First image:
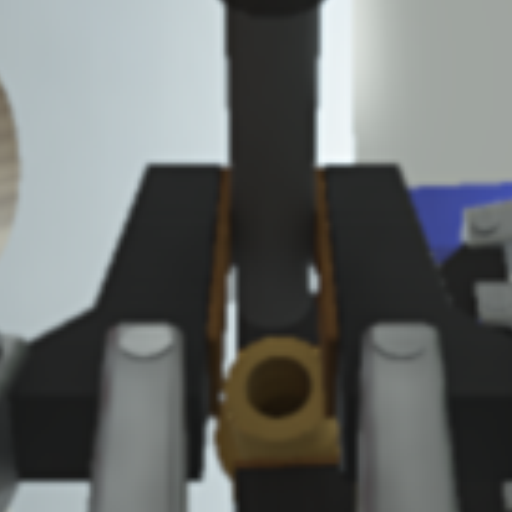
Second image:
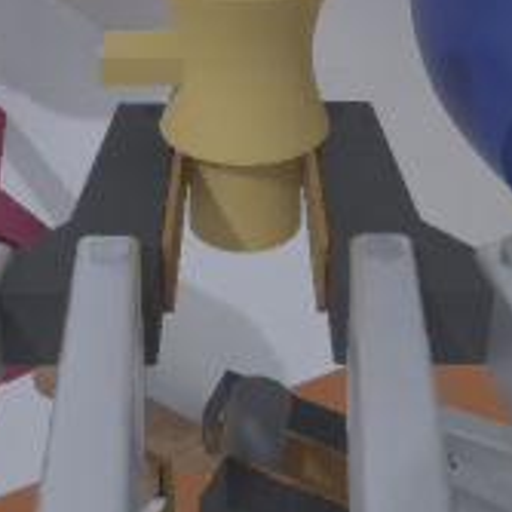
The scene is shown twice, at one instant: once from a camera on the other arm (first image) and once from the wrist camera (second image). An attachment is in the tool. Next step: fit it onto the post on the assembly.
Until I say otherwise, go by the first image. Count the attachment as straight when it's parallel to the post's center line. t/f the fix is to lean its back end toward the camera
true

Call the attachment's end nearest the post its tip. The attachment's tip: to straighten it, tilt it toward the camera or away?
Away, by 9°.

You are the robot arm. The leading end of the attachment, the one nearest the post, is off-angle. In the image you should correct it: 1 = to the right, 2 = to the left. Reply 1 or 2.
1

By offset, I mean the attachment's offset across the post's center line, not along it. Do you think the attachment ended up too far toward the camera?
No

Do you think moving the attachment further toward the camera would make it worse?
No

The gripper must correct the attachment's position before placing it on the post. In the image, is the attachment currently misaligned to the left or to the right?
To the right

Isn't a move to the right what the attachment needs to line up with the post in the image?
No

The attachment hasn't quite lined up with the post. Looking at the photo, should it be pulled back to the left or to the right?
It should be pulled back to the left.
